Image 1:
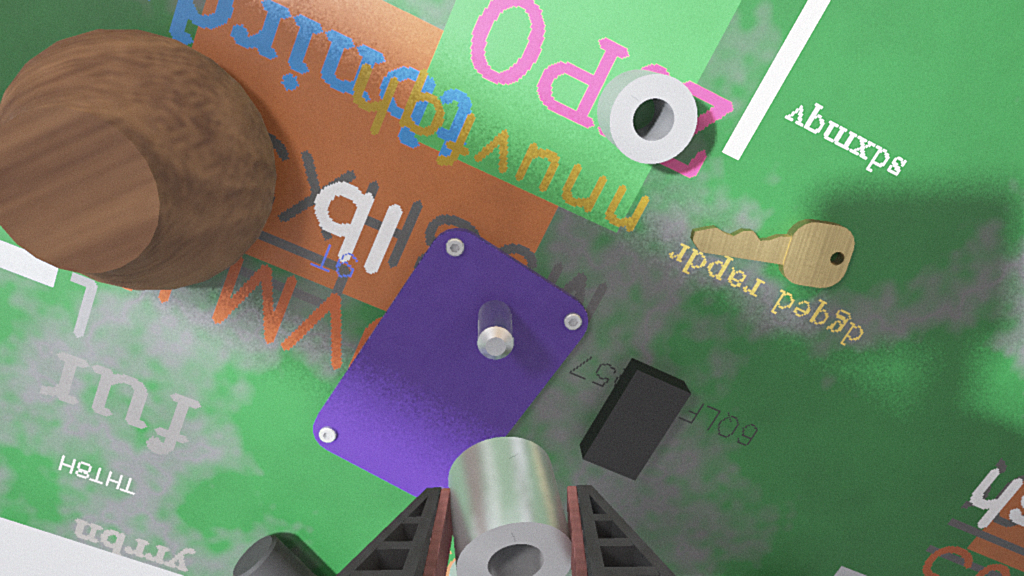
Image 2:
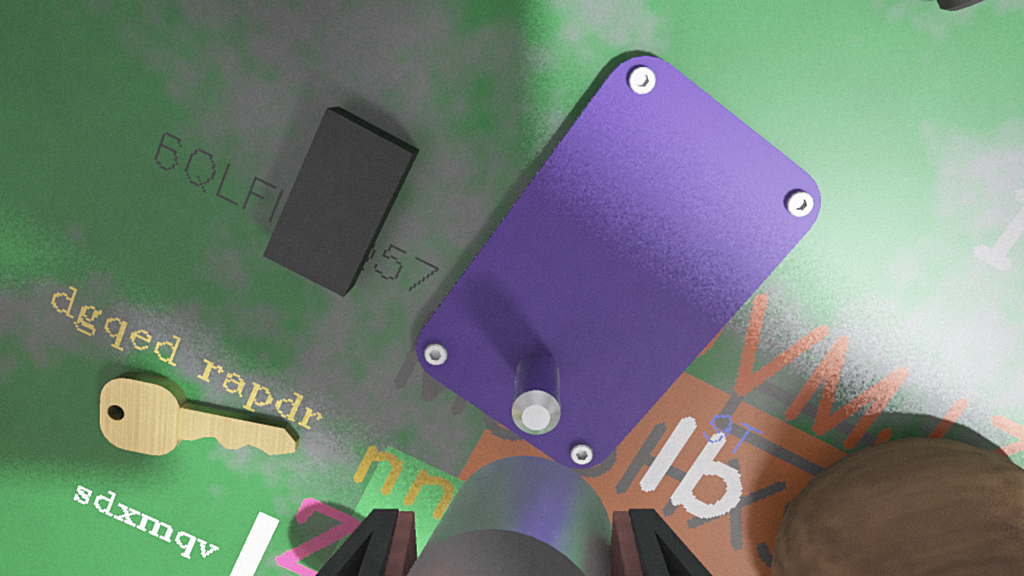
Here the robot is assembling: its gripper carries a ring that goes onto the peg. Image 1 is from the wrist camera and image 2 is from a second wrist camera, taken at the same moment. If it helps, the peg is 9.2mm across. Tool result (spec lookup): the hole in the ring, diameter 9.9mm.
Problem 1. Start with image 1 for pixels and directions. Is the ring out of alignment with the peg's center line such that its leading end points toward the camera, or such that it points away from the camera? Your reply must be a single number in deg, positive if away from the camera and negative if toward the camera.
-11

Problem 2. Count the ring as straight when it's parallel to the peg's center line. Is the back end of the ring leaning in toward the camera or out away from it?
away

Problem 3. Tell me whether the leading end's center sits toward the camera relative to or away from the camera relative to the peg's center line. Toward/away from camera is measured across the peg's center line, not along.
away

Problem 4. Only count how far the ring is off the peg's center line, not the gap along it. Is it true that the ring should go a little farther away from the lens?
No

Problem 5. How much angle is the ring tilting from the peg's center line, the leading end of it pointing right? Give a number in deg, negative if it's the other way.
-6

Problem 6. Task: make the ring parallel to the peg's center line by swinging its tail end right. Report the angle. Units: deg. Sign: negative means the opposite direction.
-6
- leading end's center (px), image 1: (500, 474)
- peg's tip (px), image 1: (495, 346)
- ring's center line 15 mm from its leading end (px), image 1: (511, 537)
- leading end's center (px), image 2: (528, 535)
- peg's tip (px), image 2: (535, 417)
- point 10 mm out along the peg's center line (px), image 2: (534, 444)
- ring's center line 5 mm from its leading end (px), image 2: (522, 555)
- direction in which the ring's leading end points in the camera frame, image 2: [0.16, -0.10, 0.98]
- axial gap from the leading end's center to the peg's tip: 4.41 cm
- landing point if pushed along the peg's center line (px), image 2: (535, 383)
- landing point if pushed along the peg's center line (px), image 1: (497, 371)

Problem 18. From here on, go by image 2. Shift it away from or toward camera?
Away

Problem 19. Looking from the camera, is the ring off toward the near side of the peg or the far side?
Near side

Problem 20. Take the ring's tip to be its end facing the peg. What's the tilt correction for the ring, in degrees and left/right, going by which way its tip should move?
6° left

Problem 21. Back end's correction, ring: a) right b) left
a
